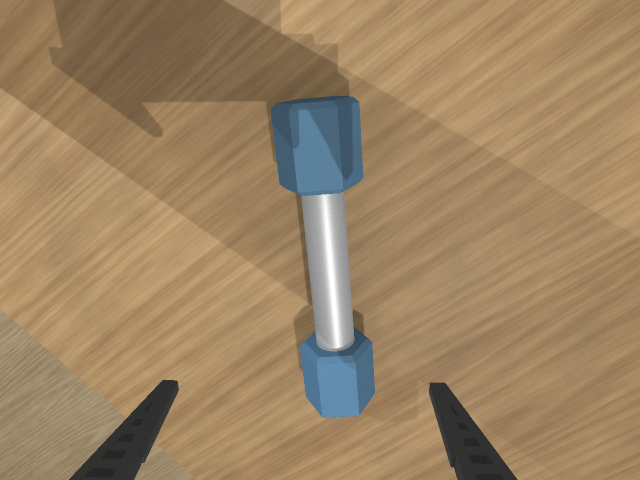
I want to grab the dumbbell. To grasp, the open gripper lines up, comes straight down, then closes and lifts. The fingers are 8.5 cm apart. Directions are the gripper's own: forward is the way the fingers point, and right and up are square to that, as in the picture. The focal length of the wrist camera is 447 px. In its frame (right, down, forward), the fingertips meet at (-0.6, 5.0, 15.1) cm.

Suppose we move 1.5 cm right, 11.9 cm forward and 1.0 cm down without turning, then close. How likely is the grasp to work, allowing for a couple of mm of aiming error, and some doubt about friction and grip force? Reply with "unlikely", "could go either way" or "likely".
likely
